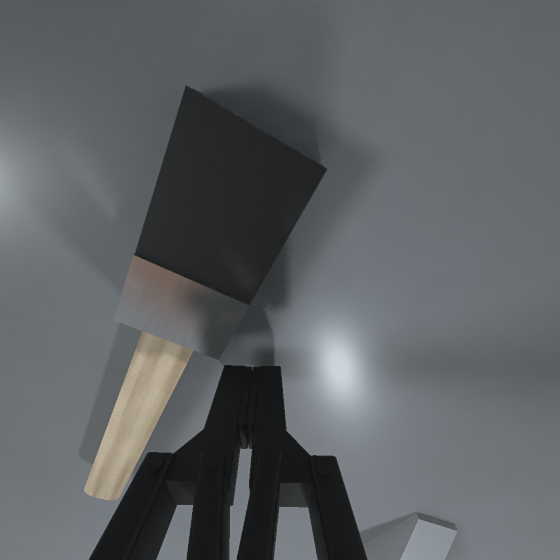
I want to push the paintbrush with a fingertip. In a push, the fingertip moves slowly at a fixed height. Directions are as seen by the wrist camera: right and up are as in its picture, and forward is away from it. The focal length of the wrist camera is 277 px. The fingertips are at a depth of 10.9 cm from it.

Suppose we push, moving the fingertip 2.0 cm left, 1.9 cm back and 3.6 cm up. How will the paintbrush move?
It slides, and turns counterclockwise by about 15° (seen from above).

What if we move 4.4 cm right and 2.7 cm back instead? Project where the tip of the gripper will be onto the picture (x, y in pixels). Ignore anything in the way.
(391, 412)
